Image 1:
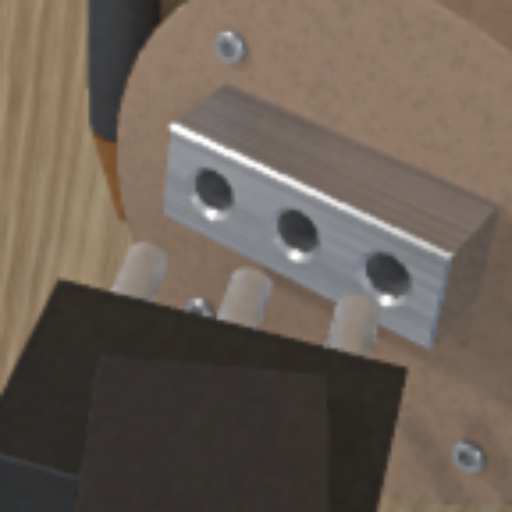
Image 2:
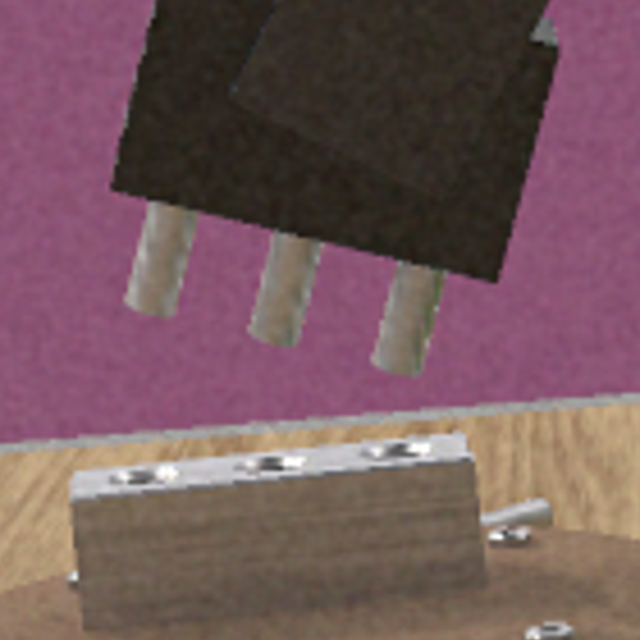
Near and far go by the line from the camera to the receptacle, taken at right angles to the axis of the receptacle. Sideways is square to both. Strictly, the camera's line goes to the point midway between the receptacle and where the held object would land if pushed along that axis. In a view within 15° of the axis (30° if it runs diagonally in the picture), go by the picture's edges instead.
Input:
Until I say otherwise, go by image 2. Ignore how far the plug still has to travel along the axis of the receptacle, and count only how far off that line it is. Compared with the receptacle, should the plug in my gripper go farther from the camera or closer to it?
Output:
It should go closer to the camera.

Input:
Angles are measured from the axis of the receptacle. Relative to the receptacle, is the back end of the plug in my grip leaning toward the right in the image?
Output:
Yes

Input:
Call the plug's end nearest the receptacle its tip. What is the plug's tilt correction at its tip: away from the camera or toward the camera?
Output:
The tip needs 7° toward the camera.

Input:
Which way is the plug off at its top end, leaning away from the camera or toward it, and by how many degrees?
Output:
Toward the camera, 7°

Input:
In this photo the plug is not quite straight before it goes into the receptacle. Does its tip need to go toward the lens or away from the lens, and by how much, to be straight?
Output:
Toward the lens, 7°

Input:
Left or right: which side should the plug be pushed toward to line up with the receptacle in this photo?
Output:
left

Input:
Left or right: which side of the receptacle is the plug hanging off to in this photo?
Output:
right
